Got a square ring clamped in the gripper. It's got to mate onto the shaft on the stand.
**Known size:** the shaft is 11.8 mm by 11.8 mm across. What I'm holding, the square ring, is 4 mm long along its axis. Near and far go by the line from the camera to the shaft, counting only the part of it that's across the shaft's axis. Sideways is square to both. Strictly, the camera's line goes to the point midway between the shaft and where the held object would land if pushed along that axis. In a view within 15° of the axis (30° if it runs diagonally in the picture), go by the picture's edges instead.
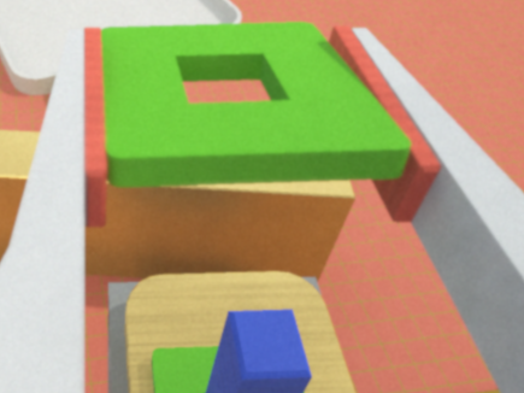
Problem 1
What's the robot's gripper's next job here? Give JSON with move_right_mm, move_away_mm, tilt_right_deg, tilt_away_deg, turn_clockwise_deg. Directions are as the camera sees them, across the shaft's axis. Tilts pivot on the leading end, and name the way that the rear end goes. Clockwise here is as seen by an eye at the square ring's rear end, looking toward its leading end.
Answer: {"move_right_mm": 15.4, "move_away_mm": -5.9, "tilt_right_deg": 5, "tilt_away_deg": -10, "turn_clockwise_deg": 0}

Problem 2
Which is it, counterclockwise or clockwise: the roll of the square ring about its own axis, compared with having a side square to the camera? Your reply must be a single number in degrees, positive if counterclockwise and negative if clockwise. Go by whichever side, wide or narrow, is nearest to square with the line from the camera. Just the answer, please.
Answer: 15

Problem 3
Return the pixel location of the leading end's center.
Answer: x=225, y=104

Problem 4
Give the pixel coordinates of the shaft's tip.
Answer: x=269, y=340

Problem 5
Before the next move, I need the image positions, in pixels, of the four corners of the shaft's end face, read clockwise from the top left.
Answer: x=234, y=313, x=290, y=311, x=307, y=370, x=246, y=372

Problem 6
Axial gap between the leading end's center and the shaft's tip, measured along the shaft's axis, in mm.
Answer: 45.3 mm

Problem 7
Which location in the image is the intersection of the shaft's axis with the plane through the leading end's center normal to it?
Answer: x=337, y=168

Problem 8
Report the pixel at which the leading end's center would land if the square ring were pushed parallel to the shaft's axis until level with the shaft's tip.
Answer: x=193, y=279
